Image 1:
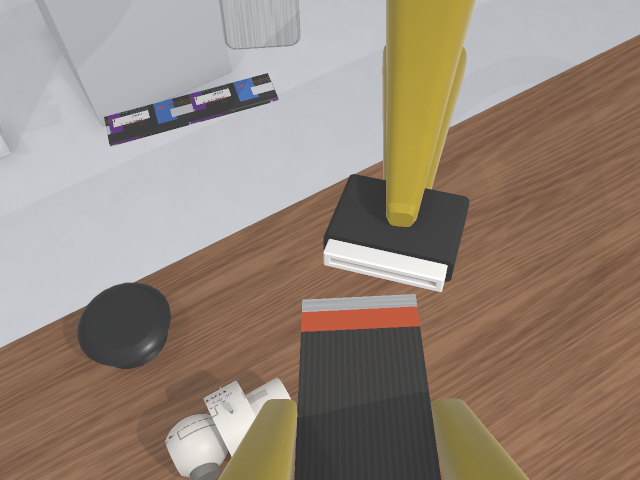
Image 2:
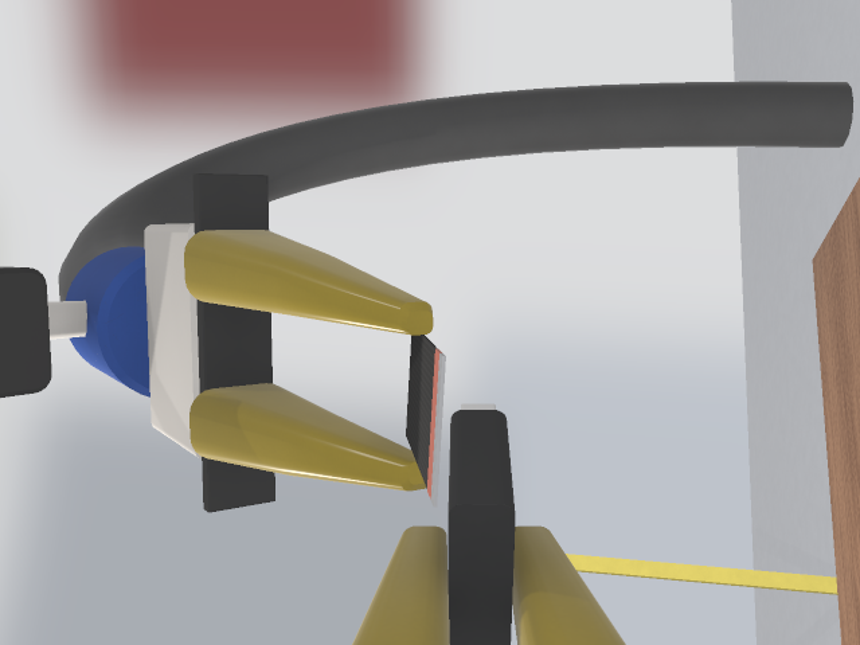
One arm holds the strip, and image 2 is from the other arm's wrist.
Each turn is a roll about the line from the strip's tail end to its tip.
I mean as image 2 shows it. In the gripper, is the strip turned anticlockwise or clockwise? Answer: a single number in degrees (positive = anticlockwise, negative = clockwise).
-4

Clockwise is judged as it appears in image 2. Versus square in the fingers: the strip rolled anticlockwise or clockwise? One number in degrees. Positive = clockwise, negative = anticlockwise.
4

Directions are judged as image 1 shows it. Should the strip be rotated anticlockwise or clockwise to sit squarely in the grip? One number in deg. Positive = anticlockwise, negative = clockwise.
-4
